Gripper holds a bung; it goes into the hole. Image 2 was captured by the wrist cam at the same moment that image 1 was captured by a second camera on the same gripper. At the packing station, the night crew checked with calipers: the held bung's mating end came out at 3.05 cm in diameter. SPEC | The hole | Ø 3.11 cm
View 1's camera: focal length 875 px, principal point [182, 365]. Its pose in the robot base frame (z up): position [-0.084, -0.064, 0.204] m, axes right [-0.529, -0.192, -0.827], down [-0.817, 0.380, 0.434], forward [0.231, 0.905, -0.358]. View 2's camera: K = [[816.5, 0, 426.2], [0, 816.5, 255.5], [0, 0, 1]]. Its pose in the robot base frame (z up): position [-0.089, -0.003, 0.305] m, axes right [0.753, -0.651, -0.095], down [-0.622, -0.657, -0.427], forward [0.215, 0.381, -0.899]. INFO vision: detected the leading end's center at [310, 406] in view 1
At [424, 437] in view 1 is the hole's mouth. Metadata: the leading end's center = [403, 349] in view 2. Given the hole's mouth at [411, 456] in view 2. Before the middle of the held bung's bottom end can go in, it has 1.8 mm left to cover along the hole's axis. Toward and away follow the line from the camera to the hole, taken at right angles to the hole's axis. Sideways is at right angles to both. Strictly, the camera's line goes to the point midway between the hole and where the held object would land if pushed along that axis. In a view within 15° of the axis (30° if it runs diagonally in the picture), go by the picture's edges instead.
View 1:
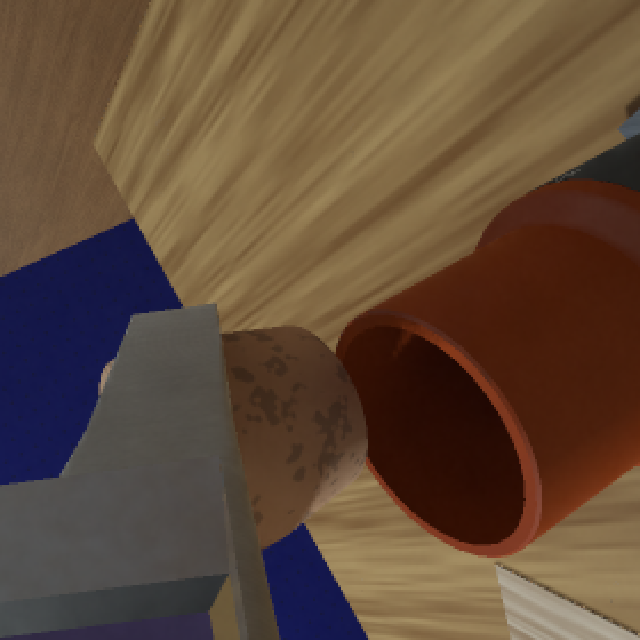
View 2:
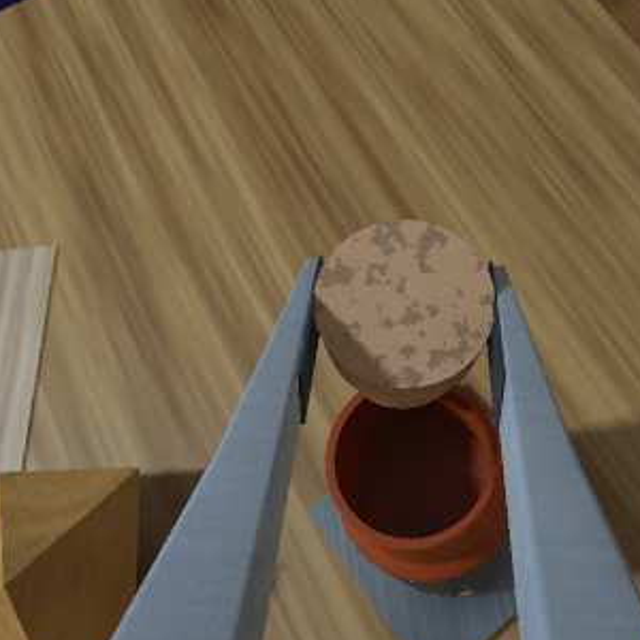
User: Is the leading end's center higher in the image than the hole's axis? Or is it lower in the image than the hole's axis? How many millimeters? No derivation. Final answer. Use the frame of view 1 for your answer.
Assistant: 11.4 mm higher

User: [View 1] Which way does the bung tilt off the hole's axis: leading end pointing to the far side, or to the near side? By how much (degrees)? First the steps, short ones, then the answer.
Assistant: If it were straight, the bung would be seen about 63° from end-on
It's seen about 59° from end-on
Its rear end leans 63 - 59 = 4° to the near side, so its leading end points to the far side
So: 4 degrees to the far side

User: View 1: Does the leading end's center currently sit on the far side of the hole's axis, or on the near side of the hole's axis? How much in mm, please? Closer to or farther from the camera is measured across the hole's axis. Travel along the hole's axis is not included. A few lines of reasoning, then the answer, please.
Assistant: View 1: leading end at [310, 406], hole at [424, 437]
View 2: leading end at [403, 349], hole at [411, 456]
Let g be the gap along the axis, d the offset away from view 1's camera, and s the offset downward in view 1
s ≈ -11.4 mm
In view 1 it looks 11.0 mm out along the axis: 0.85 g + 0.53 d + 0.03 s = 11.0
In view 2 it looks 19.7 mm out along the axis: 0.23 g + 0.97 d - 0.13 s = 19.7
Solving: g = 1.9 mm, d = 18.3 mm
So: 18.3 mm to the far side
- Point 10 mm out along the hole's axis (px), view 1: [364, 474]
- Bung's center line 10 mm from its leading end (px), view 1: [255, 429]
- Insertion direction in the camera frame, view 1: [0.83, -0.43, 0.36]
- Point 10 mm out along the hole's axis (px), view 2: [405, 445]
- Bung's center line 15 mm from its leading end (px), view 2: [403, 323]
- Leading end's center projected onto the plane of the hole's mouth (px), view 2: [404, 352]
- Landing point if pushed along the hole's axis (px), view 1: [320, 400]

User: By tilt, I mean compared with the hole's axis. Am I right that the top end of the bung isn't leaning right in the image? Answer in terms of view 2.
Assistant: No

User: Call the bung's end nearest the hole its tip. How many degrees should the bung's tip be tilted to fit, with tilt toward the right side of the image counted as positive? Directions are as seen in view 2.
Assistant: 7°
